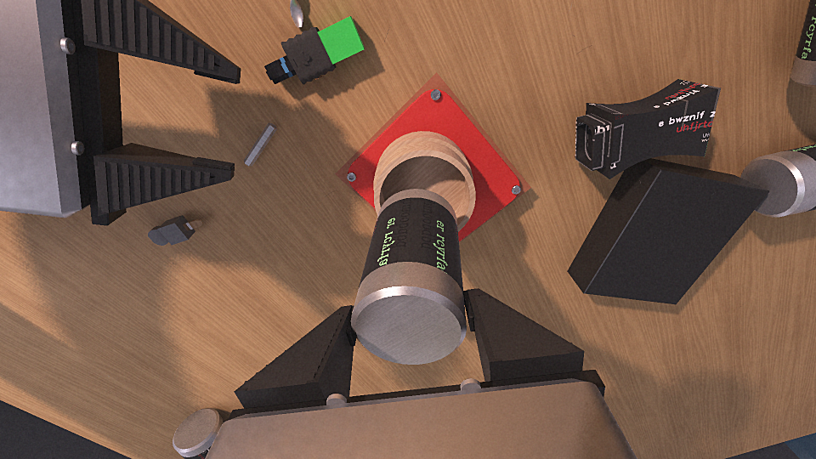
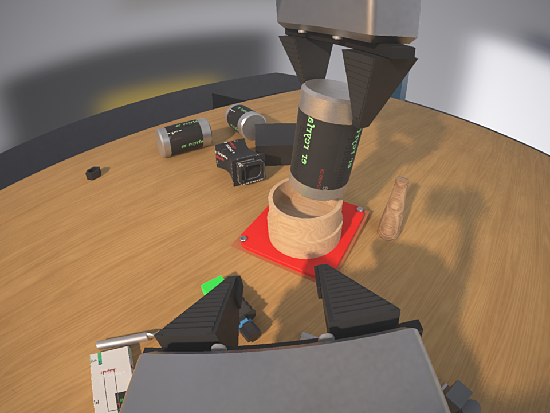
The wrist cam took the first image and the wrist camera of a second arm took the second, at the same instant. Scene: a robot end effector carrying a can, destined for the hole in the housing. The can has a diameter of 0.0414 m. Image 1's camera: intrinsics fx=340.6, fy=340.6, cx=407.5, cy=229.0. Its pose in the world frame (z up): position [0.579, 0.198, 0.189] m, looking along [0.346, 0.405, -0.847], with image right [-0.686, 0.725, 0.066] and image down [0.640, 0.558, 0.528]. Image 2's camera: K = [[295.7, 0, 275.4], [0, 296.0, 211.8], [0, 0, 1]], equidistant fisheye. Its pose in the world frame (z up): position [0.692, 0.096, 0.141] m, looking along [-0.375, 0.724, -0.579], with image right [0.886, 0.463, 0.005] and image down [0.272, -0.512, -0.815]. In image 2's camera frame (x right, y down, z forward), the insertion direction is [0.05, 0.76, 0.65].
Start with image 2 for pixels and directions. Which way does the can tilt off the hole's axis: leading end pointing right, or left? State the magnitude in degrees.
left, 8°
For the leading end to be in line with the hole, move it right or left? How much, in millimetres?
left, 8 mm
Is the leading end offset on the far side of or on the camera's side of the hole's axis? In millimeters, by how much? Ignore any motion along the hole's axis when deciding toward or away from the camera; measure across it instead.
camera's side, 1 mm
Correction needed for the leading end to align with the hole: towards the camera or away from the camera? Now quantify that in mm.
away, 1 mm
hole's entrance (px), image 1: (424, 200)
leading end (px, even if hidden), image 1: (417, 222)
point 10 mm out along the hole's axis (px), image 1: (425, 207)
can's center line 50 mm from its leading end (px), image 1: (411, 289)
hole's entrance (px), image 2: (305, 196)
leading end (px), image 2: (317, 184)
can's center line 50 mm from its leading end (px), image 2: (330, 120)
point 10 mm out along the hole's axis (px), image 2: (305, 185)
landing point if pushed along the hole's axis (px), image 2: (316, 197)
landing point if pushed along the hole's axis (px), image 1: (416, 212)
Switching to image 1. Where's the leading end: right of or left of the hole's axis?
left
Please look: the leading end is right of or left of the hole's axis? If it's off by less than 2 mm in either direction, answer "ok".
left
